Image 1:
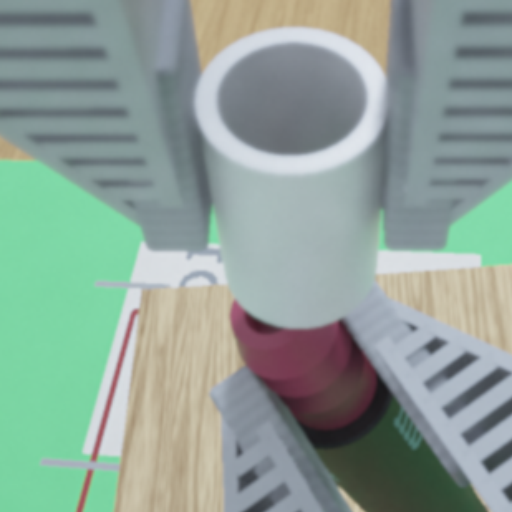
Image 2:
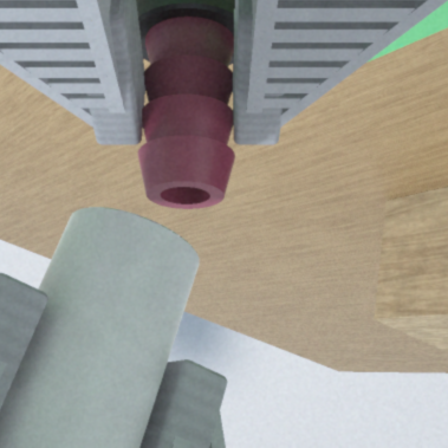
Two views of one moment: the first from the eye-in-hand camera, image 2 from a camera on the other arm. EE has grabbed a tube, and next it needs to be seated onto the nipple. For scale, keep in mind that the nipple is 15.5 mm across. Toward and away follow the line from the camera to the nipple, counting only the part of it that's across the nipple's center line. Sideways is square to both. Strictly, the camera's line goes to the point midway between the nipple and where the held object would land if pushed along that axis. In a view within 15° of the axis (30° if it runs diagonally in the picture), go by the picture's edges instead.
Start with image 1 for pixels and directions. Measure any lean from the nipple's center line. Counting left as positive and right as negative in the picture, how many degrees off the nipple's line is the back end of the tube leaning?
-16°
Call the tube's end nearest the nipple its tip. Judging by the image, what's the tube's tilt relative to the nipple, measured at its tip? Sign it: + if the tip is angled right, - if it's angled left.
-16°
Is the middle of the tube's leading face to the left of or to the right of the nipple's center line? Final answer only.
right
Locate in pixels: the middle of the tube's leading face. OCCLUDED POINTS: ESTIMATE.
[300, 261]
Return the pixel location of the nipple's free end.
[270, 308]
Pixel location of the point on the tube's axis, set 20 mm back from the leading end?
[296, 168]
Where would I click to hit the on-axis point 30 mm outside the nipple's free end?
[180, 195]
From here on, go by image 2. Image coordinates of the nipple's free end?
[185, 195]
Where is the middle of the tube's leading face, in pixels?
[135, 240]
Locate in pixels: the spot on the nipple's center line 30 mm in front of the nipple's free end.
[178, 406]
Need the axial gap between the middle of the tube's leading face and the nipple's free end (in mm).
8
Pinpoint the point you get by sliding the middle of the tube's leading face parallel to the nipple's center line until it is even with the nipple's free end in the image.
[138, 191]
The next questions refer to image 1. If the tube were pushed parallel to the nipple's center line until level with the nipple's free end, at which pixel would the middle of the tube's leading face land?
[318, 287]
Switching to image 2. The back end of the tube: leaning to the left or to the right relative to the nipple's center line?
left
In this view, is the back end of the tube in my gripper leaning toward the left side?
Yes
